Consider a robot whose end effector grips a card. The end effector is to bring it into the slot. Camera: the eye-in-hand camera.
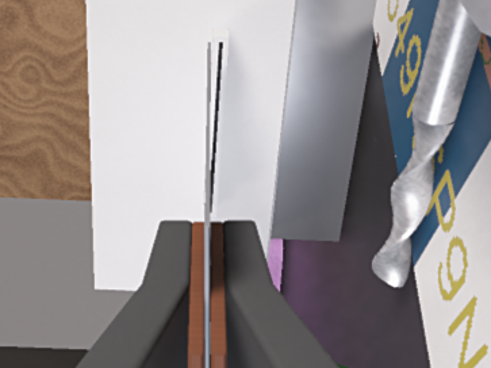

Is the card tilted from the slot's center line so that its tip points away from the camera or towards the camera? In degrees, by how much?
towards, 1°

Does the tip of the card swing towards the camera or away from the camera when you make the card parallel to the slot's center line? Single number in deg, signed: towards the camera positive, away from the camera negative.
-1

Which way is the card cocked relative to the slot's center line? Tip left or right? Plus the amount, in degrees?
0°

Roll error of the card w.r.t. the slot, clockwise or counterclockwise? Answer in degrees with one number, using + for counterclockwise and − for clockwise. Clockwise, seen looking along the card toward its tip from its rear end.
+3

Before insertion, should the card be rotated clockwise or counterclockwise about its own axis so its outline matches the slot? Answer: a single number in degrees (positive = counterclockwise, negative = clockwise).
-3

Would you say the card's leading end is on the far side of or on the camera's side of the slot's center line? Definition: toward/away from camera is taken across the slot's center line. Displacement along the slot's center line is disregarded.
camera's side

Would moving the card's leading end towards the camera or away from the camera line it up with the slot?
away
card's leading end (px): (209, 132)
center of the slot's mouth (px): (215, 132)
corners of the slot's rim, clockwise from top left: (218, 45), (223, 45), (212, 210), (208, 210)
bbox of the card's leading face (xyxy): [207, 46, 210, 208]
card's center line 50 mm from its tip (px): (208, 234)
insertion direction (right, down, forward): [0.00, -0.48, 0.88]
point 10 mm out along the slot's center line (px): (215, 148)
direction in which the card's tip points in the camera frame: [0.01, -0.49, 0.87]
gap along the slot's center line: 2 mm
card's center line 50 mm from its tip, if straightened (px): (209, 230)
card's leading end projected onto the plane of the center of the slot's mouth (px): (208, 129)
